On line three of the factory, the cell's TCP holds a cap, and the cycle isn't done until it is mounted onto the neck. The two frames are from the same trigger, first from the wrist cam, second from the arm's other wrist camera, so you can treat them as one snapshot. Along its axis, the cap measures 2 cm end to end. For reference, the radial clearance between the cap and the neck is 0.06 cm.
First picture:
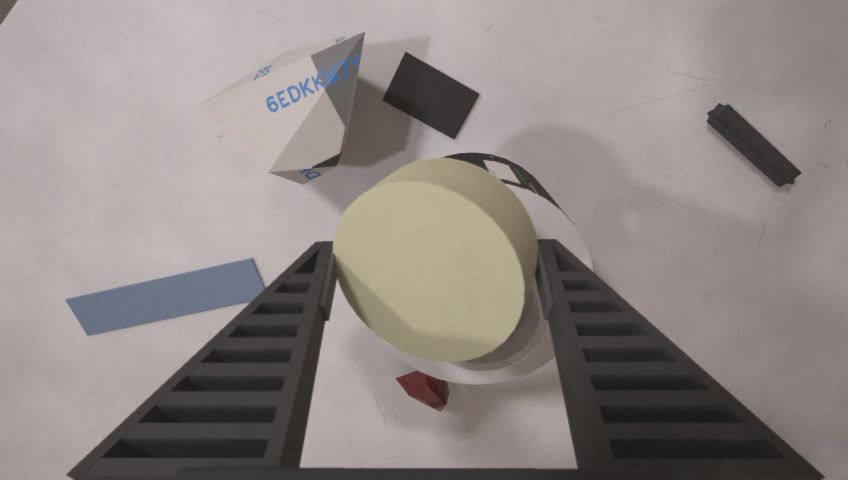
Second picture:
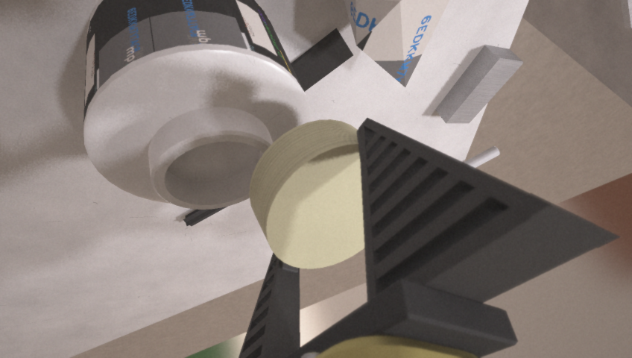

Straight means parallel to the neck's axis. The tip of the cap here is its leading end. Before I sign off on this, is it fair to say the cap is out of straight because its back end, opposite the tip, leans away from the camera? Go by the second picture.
No

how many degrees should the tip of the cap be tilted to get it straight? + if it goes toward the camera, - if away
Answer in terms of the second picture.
+19.8°

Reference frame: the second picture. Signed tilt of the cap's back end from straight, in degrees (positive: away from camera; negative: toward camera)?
-19.8°

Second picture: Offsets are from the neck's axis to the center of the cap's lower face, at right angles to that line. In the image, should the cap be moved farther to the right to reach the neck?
No

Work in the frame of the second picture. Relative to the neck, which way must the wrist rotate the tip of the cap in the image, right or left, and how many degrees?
Right, 7.7 degrees

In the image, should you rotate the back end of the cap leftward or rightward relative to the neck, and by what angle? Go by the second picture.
Leftward, 7.7°

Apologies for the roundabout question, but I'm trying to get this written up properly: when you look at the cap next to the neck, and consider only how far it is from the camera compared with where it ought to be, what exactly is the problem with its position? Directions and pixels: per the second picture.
It's too far from the camera
